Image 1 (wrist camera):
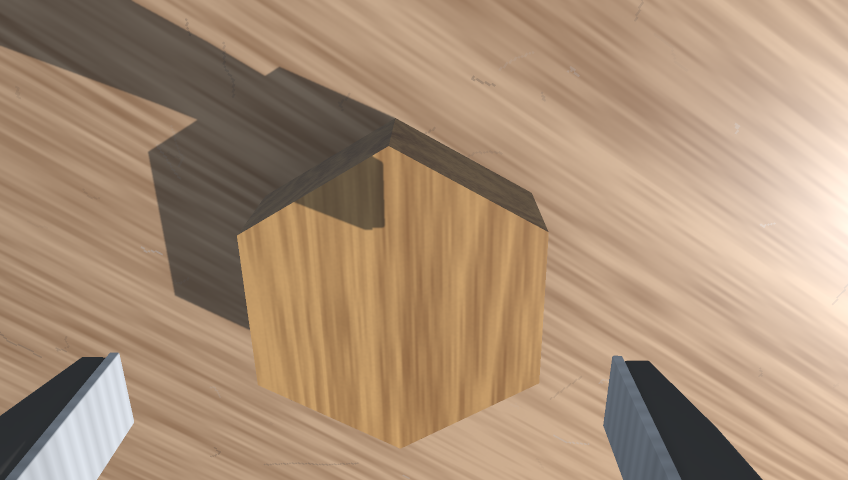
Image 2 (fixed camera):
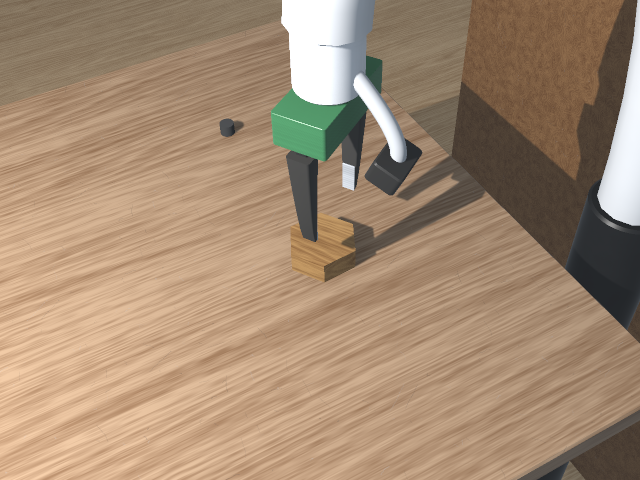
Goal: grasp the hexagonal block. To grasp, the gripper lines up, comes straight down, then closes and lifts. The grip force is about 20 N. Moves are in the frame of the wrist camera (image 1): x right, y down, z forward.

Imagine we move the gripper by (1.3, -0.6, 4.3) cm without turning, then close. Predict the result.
A finger hits the hexagonal block on the way in.
